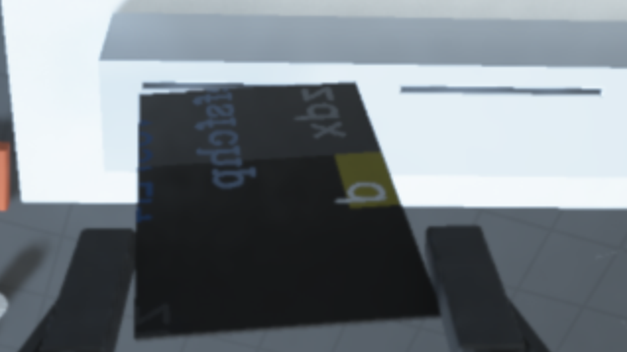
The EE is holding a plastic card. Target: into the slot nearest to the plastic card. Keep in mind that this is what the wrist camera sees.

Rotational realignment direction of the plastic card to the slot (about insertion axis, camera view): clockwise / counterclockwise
clockwise
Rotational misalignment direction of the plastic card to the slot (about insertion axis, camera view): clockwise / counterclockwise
counterclockwise
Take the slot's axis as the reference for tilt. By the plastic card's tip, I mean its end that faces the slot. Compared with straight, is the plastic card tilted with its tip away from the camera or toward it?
It's tilted with its tip toward the camera.
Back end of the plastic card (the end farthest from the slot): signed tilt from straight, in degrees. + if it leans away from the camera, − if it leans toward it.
4°
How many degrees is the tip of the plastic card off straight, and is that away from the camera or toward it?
4°, toward the camera
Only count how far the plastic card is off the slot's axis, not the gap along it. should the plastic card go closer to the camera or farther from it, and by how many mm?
farther from the camera, 8.0 mm
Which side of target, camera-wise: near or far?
Near.
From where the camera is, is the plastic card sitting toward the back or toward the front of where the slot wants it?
front
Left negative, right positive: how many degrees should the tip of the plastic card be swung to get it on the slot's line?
4°
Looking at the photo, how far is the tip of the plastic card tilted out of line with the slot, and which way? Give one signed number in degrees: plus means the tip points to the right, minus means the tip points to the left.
-4°
